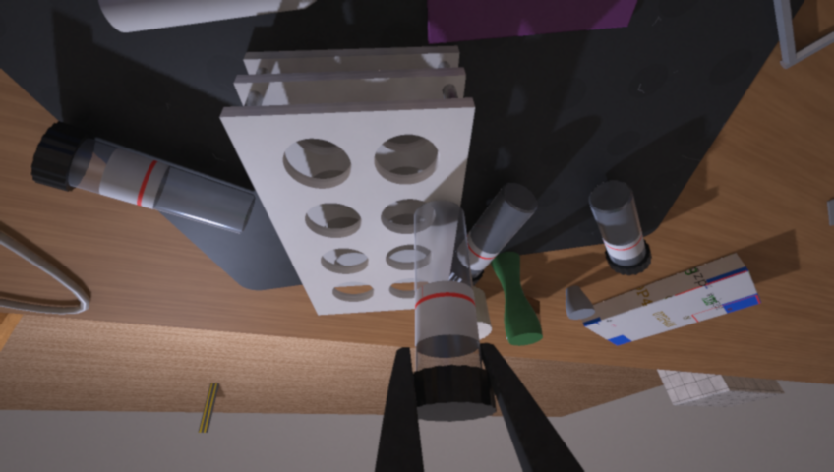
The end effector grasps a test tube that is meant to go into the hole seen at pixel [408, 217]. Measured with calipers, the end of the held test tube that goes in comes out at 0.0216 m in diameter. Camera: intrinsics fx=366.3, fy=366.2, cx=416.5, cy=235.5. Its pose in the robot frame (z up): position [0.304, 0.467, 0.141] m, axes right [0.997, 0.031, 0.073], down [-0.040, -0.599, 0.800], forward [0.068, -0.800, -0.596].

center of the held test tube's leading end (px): [438, 215]
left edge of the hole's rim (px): [381, 220]
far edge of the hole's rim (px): [410, 233]
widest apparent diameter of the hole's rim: 55 px
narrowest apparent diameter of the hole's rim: 35 px
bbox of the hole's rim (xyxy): [380, 198, 435, 234]
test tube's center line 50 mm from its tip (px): [446, 324]
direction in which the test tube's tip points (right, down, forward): [-0.01, -0.80, 0.60]
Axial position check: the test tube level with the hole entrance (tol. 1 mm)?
yes
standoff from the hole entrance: 1 mm
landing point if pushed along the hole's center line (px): [438, 214]
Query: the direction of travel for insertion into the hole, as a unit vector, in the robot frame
[0.00, 0.00, -1.00]
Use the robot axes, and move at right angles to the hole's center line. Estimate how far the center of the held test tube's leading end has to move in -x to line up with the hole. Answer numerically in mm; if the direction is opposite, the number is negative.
13
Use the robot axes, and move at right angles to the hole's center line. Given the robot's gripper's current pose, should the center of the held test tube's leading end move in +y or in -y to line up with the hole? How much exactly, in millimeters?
-y, 2 mm
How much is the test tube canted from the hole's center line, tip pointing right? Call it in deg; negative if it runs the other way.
3
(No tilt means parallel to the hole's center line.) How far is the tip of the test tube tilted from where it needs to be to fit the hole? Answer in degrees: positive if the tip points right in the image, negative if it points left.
+3°
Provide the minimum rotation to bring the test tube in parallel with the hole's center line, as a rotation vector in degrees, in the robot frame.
[0, 3, 0]
